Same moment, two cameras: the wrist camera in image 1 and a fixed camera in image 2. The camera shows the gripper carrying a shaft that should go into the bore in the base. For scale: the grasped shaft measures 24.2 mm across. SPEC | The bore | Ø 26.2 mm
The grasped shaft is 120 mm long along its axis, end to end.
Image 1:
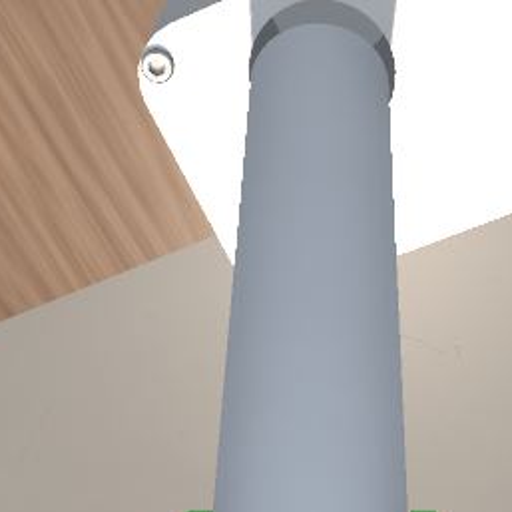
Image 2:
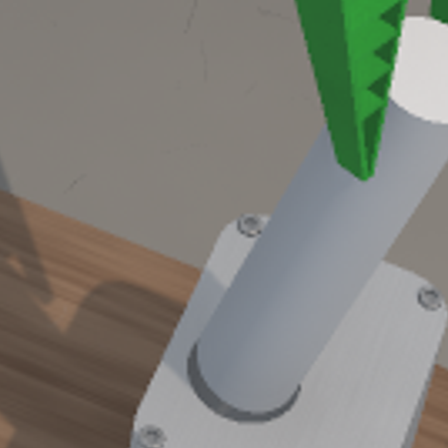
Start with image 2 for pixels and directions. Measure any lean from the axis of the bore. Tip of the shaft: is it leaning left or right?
Left.
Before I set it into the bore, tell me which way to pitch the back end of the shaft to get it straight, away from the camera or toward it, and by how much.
Away from the camera by 5°
